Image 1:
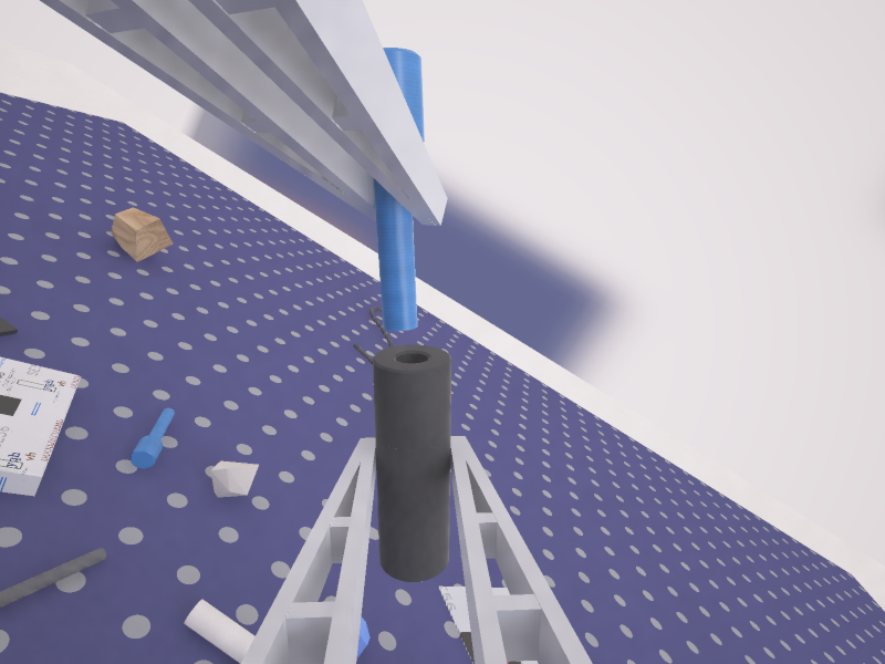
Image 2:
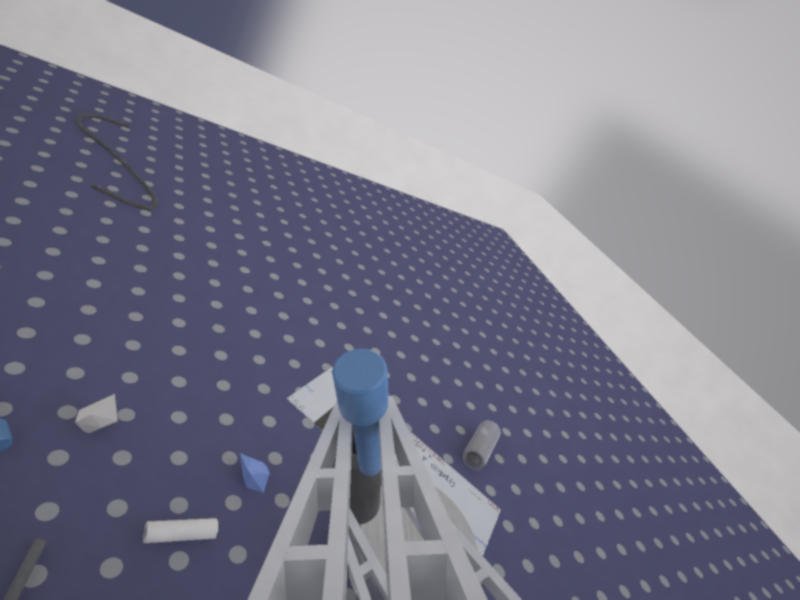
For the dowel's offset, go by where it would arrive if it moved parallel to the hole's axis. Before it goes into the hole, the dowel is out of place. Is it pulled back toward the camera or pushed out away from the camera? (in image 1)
Pulled back
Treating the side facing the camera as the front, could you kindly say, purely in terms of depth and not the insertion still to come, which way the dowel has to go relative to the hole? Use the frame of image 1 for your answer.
Toward the back
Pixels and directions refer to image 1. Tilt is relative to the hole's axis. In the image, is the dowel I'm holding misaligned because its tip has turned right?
Yes
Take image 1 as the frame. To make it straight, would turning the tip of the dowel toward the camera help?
No
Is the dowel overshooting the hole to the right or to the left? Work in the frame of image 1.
left
